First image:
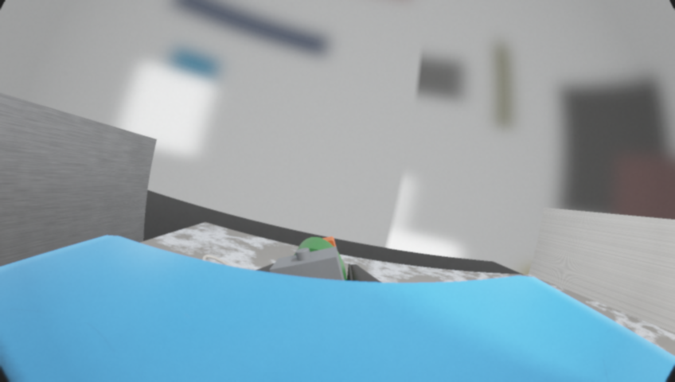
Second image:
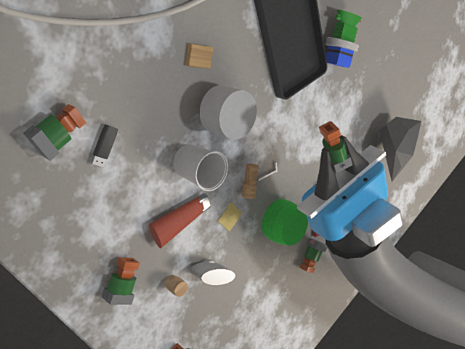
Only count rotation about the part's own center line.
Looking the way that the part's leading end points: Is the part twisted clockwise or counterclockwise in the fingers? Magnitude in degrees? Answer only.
counterclockwise, 18.0°
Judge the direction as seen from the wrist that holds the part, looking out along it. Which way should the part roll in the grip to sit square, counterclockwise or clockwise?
clockwise
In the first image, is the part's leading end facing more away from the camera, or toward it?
away
